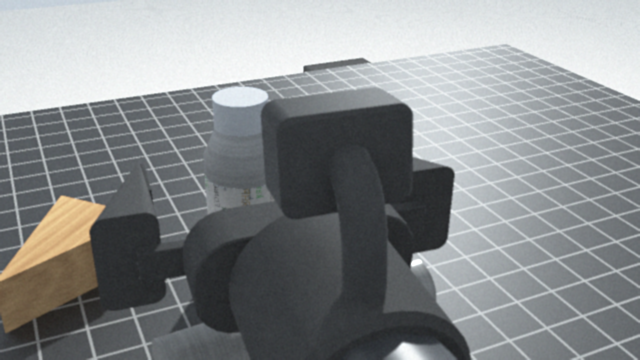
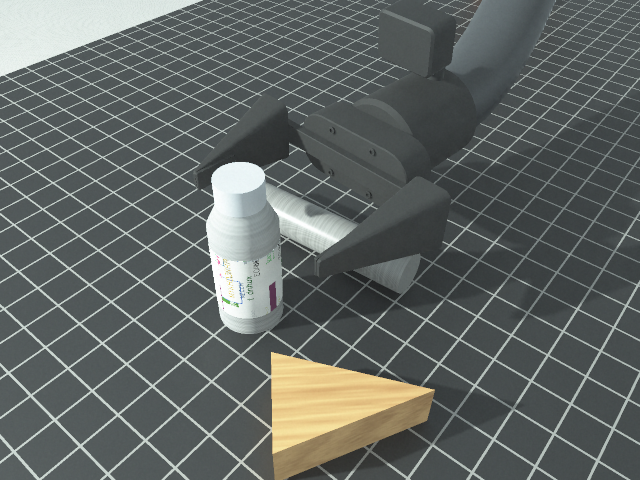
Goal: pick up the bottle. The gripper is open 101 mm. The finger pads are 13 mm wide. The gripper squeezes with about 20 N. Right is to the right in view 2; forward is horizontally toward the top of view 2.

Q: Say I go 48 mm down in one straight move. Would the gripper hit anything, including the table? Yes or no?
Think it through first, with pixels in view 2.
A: Path of the gripper's tip: (251, 221) to (256, 279)
Height above the table: 72 mm to 24 mm
After 22 mm, a finger hits the rod at (408, 260).
Answer: Yes
